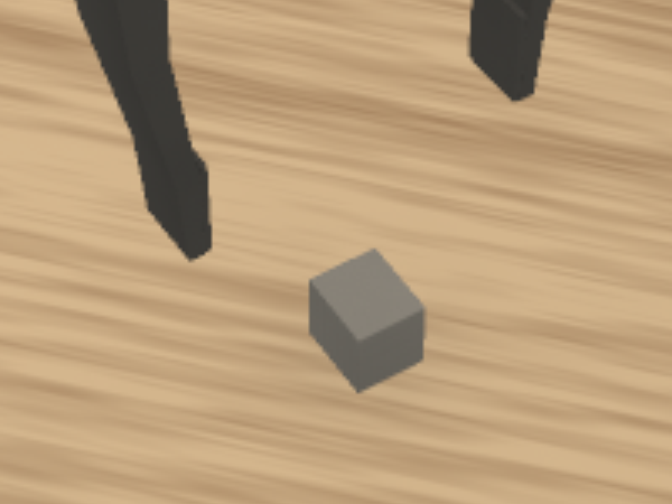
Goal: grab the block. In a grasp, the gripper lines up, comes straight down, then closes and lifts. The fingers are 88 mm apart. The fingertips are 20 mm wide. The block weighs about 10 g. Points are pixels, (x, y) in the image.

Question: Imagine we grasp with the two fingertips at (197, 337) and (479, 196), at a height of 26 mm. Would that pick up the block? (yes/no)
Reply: no
